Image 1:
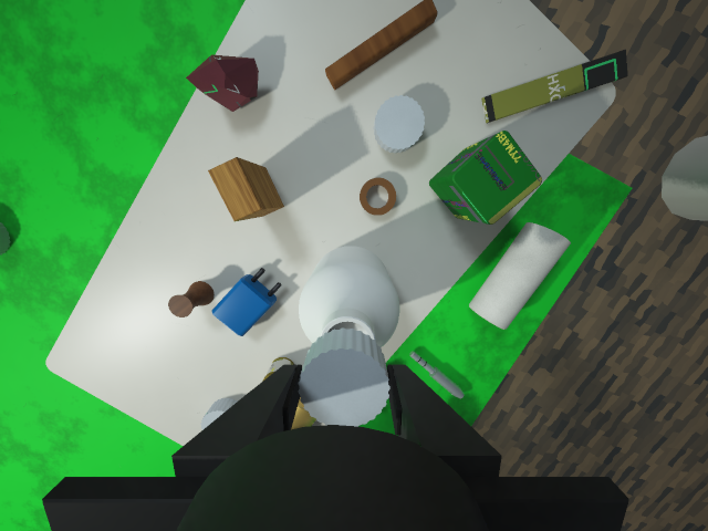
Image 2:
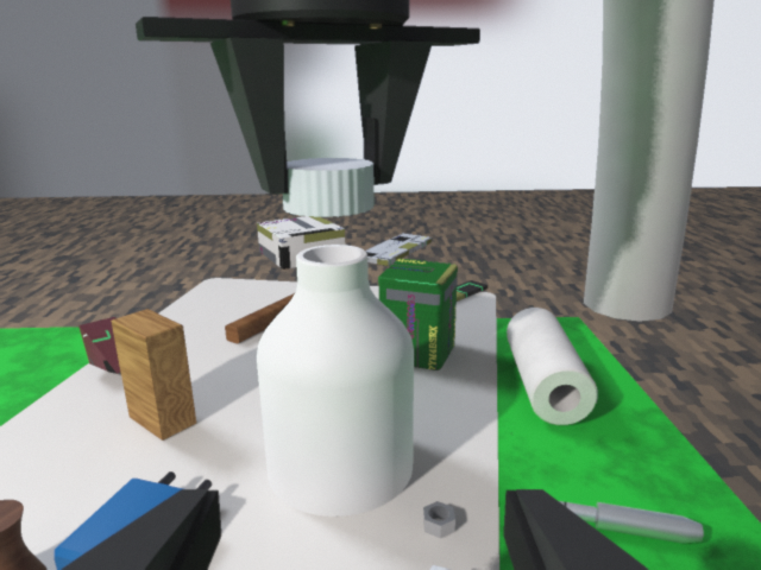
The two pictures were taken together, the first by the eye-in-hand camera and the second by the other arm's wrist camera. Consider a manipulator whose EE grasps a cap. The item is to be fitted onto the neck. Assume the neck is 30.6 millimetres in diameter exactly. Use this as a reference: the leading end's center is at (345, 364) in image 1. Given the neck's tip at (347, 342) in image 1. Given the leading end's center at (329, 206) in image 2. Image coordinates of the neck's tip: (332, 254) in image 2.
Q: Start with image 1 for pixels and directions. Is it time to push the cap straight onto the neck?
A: Yes. It's lined up and straight, so push it straight on.

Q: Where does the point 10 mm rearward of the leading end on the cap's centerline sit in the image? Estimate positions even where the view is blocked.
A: (344, 378)

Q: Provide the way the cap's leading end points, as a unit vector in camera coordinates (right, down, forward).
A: [0.00, -0.23, 0.97]

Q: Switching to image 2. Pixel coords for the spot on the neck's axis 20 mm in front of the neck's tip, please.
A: (330, 208)

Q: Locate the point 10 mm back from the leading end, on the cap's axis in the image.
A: (328, 182)

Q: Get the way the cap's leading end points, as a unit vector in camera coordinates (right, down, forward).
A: [0.01, 0.94, 0.34]

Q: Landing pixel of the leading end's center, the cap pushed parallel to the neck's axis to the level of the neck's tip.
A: (331, 254)

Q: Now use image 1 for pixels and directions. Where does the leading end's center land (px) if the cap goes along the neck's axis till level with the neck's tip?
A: (346, 342)

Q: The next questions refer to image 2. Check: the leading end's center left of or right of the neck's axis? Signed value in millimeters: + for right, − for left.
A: -0.4
